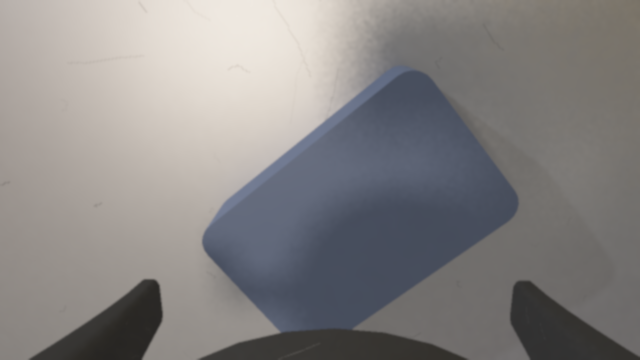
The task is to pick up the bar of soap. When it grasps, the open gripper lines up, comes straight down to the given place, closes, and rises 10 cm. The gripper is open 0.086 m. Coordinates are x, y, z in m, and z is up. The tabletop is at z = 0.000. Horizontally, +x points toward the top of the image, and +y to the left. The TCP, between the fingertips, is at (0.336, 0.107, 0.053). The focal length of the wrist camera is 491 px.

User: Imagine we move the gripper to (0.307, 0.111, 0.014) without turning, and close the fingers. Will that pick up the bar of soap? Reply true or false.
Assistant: false

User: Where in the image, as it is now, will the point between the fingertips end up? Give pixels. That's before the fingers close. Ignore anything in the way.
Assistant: (321, 318)

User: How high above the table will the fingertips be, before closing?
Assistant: 0.014 m
